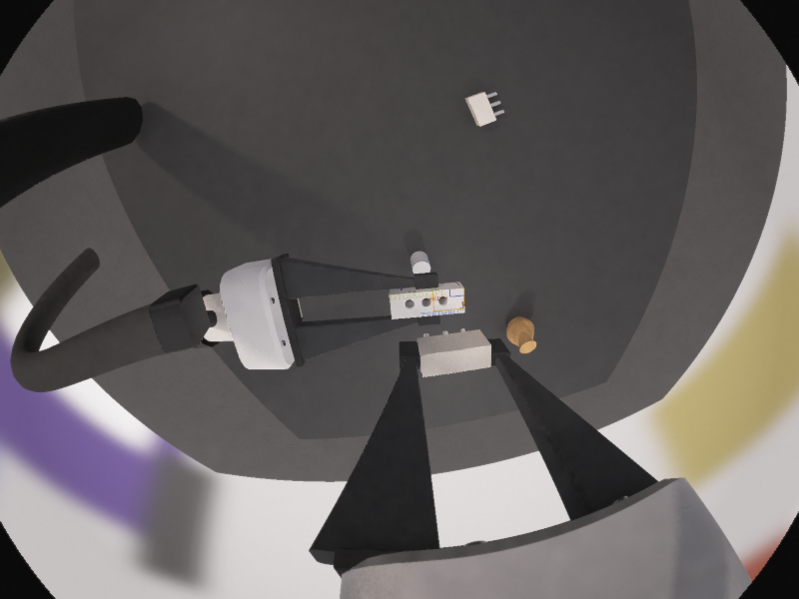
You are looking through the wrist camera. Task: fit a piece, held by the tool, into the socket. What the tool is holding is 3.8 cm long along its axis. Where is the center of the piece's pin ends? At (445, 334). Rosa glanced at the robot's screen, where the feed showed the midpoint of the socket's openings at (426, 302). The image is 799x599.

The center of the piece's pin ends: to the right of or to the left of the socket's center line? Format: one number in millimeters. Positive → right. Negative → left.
6.3
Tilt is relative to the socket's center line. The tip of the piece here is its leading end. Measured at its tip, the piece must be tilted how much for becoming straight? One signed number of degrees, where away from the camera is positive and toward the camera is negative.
-3.5°
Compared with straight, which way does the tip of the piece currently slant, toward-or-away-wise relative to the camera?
Away from the camera
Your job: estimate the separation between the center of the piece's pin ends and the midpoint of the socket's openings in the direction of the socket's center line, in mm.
28.4
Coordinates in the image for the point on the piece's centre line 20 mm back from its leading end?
(450, 347)
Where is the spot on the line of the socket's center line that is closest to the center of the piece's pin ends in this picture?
(430, 318)
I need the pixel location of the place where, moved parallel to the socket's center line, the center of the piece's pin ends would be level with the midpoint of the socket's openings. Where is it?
(439, 317)
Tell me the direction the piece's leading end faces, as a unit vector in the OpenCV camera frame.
[0.00, -0.26, 0.97]
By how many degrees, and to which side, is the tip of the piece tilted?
2.2° to the left
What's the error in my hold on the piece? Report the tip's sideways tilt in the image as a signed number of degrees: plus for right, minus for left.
-2.2°
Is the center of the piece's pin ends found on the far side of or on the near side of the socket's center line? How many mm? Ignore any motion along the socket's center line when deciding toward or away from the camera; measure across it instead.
13.5 mm to the far side
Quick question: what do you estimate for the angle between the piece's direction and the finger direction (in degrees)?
4.7
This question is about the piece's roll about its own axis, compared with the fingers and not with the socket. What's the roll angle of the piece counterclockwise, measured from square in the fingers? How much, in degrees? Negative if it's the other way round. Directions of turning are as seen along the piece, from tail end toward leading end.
6.9
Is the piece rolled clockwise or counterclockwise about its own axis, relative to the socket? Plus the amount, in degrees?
1.7° counterclockwise
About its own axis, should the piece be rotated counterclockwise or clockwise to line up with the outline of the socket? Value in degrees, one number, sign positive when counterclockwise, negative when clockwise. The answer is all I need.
-1.7
